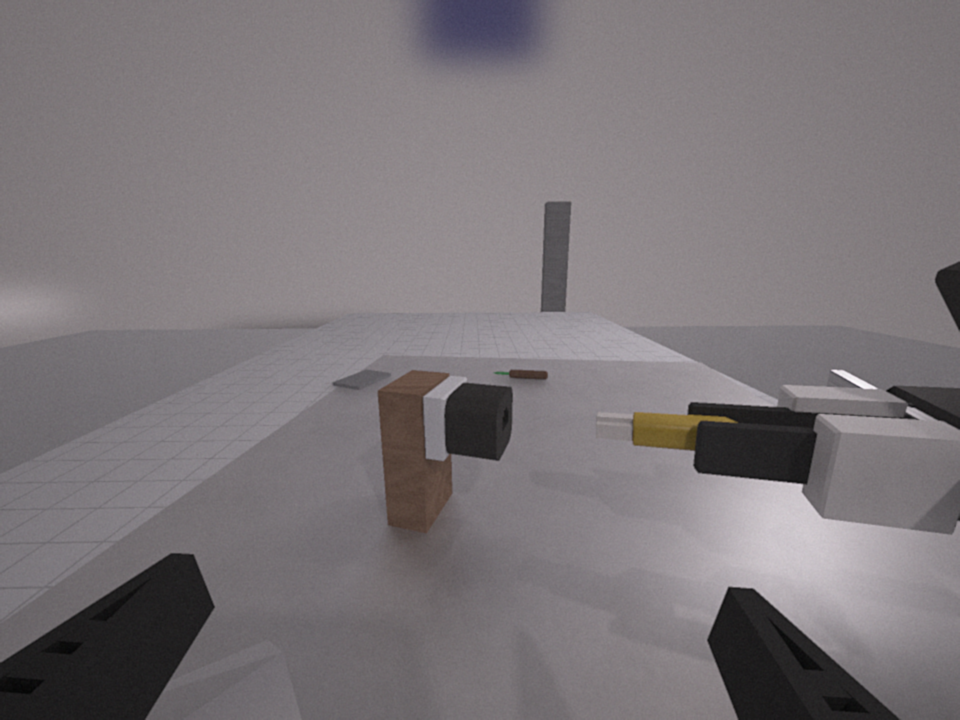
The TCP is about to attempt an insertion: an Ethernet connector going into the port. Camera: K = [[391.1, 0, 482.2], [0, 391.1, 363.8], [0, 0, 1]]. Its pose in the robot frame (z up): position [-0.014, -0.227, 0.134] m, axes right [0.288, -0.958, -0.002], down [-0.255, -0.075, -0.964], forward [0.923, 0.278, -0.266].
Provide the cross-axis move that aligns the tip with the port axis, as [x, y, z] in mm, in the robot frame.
[0.7, 0.0, -2.7]

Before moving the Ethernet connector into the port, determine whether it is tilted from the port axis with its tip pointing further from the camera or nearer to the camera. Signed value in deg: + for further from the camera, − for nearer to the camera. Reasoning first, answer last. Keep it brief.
If it were straight, the Ethernet connector would be seen about 91° from end-on
It's seen about 85° from end-on
Its back end leans 91 - 85 = 6° nearer to the camera, so its tip points further from the camera
Final answer: 6

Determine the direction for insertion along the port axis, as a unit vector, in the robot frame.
[0.00, 1.00, 0.00]

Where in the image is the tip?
(597, 425)

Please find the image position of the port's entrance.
(505, 419)

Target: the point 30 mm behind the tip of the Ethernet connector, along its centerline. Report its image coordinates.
(671, 431)

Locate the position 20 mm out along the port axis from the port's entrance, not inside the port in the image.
(547, 424)

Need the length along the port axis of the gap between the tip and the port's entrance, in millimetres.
42.1 mm

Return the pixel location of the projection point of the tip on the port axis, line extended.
(596, 430)

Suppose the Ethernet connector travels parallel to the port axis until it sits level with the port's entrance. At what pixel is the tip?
(505, 415)
